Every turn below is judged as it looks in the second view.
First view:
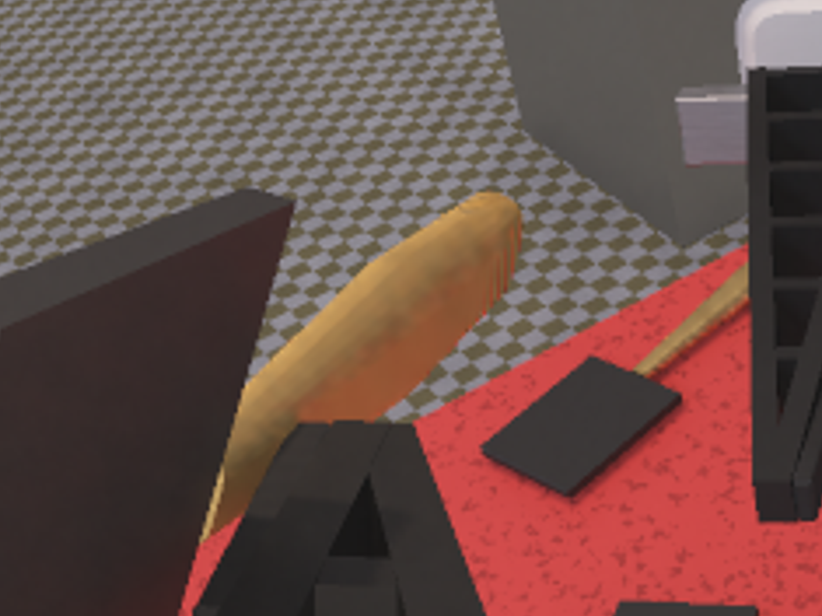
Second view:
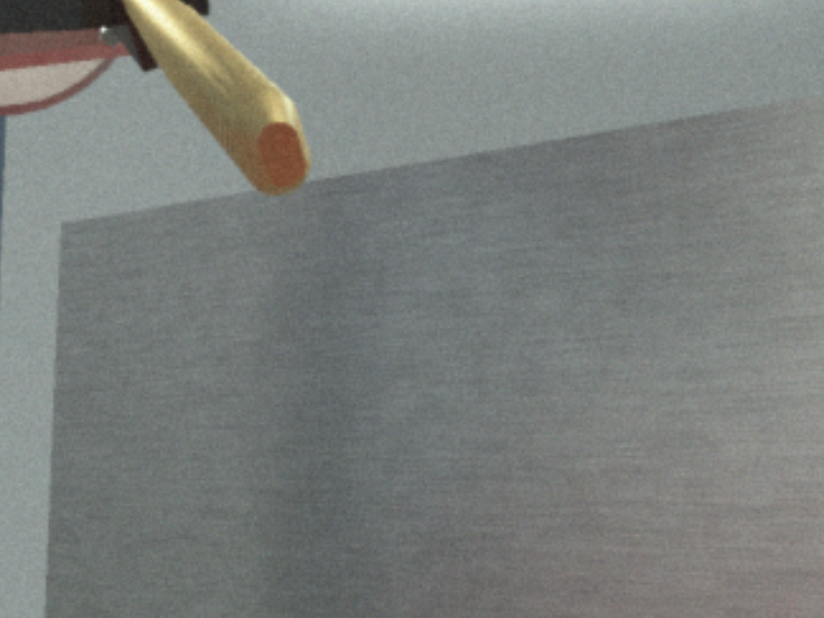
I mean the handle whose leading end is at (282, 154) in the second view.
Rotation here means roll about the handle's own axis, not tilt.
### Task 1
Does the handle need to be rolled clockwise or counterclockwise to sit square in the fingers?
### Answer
clockwise

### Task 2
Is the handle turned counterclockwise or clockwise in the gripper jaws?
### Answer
counterclockwise

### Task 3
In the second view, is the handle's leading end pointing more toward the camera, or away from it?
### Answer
toward
